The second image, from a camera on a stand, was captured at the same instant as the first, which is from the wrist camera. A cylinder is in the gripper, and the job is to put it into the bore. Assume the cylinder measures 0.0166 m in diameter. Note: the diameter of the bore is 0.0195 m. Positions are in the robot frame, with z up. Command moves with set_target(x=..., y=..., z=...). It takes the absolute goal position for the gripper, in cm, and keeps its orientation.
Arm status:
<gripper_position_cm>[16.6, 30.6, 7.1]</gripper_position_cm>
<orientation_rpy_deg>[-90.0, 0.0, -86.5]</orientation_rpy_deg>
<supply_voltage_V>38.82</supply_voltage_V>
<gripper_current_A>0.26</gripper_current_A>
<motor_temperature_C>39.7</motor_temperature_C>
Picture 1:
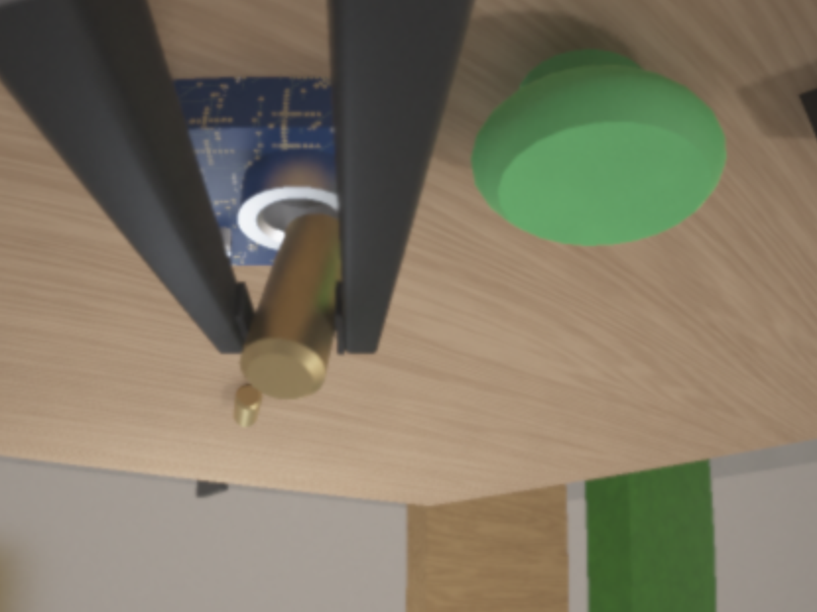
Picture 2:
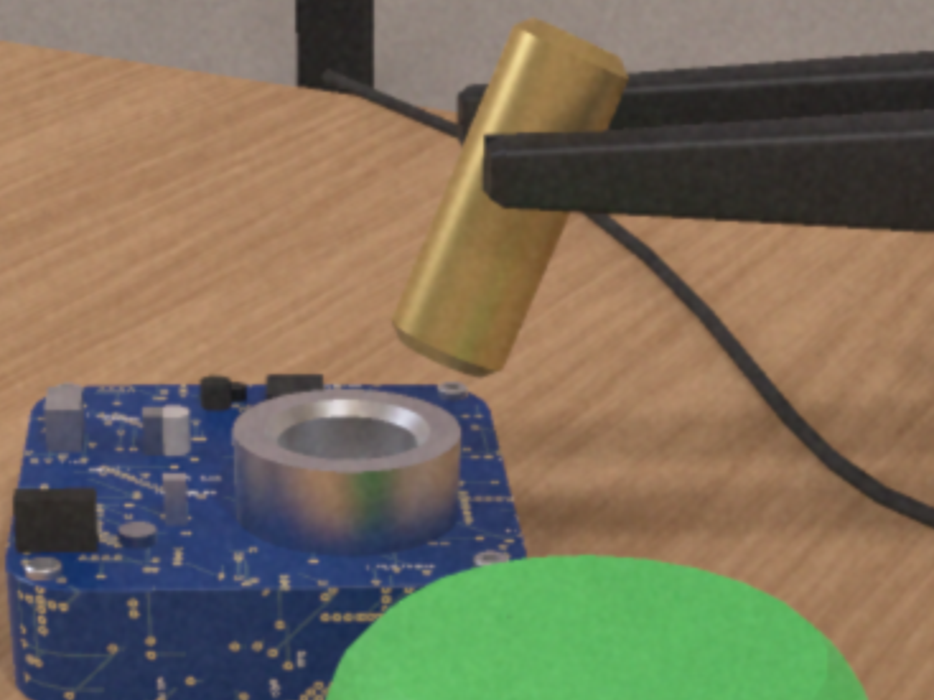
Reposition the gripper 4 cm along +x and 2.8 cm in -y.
set_target(x=20.6, y=27.8, z=7.1)
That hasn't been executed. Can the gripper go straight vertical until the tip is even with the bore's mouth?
set_target(x=16.6, y=30.6, z=5.9)
